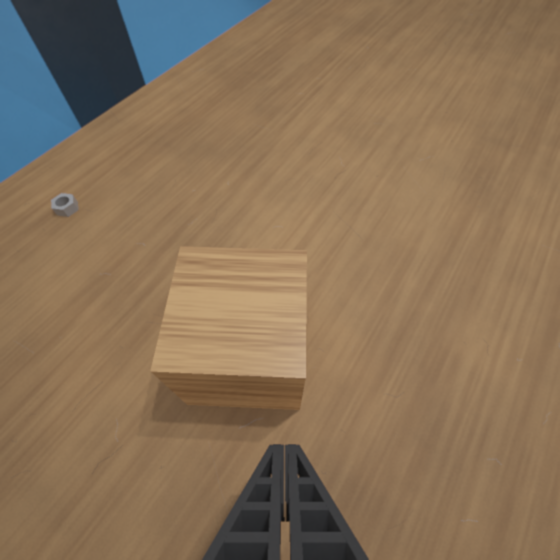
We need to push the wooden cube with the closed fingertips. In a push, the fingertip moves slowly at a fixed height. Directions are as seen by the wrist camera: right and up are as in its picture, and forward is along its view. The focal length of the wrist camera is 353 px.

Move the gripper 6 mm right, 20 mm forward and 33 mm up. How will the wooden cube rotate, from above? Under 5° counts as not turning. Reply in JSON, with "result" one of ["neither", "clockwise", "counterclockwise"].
{"result": "counterclockwise"}

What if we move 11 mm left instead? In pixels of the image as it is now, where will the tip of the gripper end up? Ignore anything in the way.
(256, 452)

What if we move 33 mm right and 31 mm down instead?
(369, 532)
